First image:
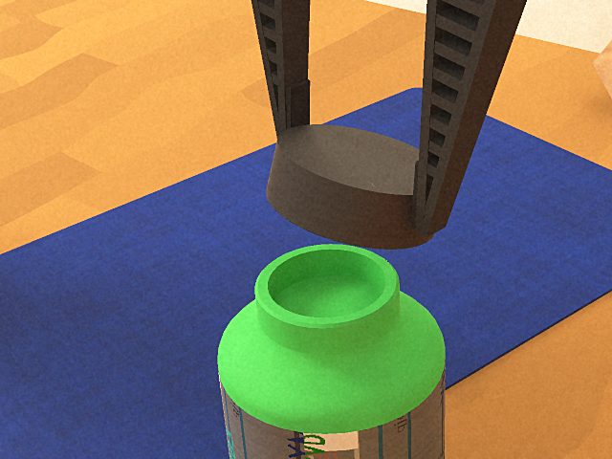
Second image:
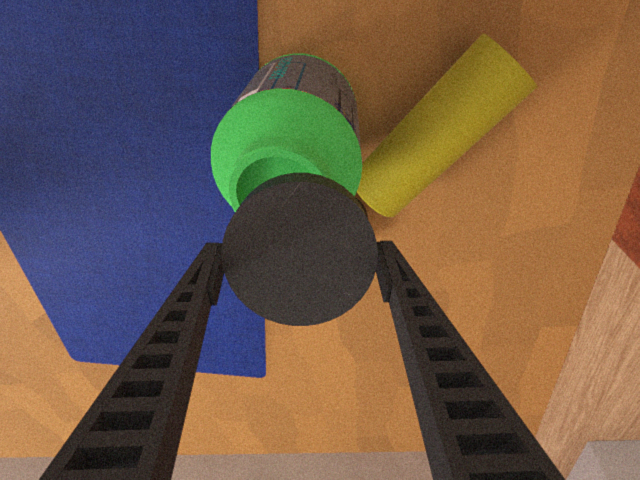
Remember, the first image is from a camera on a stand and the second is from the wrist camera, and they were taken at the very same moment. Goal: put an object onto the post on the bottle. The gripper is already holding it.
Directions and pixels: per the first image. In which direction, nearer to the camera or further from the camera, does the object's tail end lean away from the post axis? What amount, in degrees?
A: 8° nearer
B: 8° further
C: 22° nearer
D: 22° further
B
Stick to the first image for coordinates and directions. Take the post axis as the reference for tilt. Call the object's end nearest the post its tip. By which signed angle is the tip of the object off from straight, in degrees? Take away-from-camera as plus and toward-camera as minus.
-8°
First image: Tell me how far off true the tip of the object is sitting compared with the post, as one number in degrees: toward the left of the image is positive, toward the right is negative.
16°
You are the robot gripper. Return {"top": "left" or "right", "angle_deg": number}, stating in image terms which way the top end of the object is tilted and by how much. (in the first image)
{"top": "right", "angle_deg": 16}
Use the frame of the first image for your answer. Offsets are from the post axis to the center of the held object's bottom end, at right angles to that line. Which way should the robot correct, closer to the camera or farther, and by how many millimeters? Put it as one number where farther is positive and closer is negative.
+9 mm
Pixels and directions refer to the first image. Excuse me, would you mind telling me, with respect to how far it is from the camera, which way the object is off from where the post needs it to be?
Too near the camera
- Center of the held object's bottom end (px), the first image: (350, 210)
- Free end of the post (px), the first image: (326, 281)
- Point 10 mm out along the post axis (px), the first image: (325, 253)
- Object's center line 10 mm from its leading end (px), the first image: (359, 175)
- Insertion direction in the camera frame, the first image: [0.06, 0.85, 0.53]
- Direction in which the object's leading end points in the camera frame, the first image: [-0.21, 0.89, 0.39]
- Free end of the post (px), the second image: (278, 196)
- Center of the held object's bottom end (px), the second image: (301, 241)
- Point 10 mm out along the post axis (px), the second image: (275, 210)
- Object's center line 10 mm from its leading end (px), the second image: (300, 252)
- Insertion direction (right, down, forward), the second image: [0.06, -0.61, 0.79]
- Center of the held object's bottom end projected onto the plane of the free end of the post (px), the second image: (307, 197)
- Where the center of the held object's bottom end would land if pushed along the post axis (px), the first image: (354, 297)
